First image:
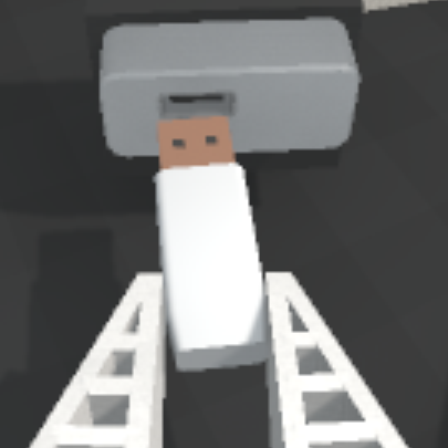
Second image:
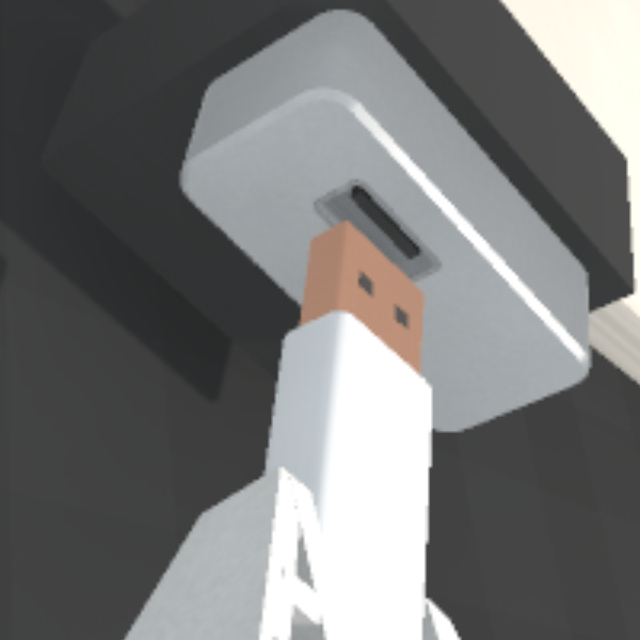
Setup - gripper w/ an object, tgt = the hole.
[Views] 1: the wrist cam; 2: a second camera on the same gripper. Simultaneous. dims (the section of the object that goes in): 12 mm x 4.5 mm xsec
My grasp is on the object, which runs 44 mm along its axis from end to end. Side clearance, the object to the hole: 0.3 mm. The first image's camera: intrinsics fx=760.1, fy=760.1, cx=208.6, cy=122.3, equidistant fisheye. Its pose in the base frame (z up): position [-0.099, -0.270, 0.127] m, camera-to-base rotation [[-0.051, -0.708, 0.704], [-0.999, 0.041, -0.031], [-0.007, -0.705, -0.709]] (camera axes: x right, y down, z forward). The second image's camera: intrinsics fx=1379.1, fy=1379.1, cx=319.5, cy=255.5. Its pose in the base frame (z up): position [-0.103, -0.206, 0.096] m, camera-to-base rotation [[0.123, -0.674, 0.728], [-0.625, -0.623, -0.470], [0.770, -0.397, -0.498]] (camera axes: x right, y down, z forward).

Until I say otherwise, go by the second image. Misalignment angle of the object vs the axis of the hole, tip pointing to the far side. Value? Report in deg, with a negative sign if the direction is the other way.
-2.3

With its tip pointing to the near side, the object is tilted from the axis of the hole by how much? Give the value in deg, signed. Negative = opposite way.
2.3

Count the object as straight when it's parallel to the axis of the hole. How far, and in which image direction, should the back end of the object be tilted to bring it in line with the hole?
2.1° to the left

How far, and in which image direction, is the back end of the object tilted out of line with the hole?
2.1° to the right

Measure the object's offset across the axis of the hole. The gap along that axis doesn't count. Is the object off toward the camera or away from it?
toward

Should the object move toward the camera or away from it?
away
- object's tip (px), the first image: (192, 126)
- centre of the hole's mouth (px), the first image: (197, 105)
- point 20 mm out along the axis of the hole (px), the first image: (202, 193)
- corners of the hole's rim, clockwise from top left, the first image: (161, 96), (233, 94), (232, 114), (162, 117)
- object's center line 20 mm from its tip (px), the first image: (204, 219)
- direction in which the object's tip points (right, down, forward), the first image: [-0.10, -0.71, 0.70]
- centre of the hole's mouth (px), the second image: (378, 235)
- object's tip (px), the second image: (368, 265)
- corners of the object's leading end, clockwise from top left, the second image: (309, 237), (347, 217), (425, 292), (388, 310)
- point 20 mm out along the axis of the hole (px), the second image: (356, 388)
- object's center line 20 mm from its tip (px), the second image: (352, 434)
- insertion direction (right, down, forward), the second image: [0.12, -0.67, 0.73]
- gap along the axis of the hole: 5.5 mm
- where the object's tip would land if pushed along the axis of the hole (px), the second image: (374, 227)
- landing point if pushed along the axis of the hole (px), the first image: (191, 104)

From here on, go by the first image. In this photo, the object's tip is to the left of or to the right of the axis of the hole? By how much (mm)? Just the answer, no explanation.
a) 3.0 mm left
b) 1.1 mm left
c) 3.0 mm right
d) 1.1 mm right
b

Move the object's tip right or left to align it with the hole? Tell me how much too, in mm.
right, 1.1 mm
